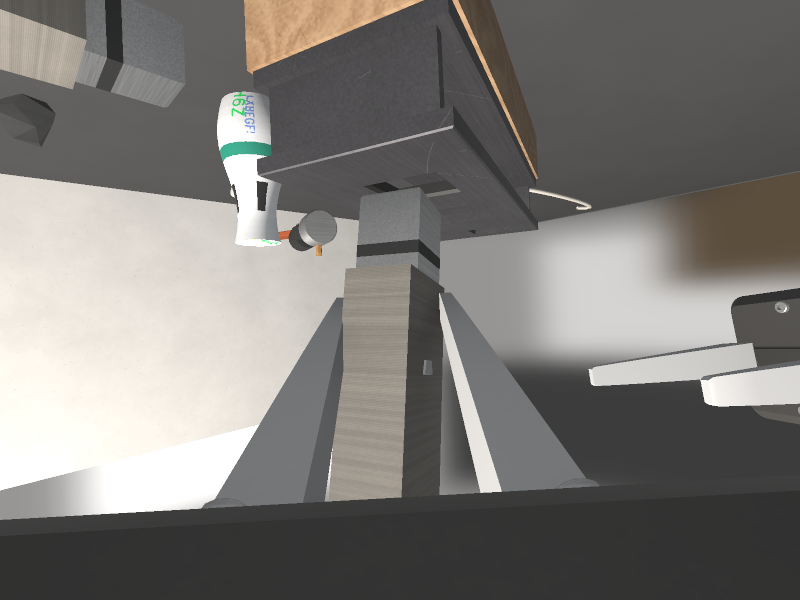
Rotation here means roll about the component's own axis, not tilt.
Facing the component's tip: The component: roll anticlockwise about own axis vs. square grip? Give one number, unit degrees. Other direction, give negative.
-23.6
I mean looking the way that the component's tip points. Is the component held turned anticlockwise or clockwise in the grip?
Anticlockwise
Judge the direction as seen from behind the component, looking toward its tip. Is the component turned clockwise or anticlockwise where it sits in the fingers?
Anticlockwise
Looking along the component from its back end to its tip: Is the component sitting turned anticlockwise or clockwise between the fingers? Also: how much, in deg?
23.6 degrees anticlockwise
